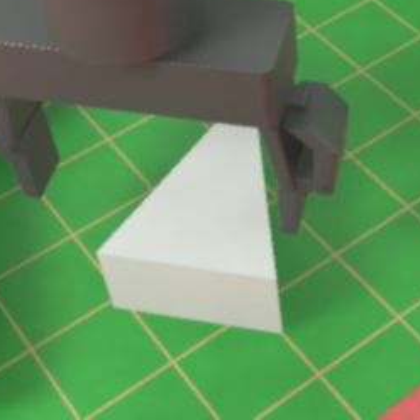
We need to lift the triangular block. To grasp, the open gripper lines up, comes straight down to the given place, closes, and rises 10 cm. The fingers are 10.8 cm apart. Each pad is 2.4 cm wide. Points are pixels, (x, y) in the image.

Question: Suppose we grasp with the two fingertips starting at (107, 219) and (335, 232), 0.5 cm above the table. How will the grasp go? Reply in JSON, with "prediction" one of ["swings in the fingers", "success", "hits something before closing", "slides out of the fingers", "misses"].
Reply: {"prediction": "success"}
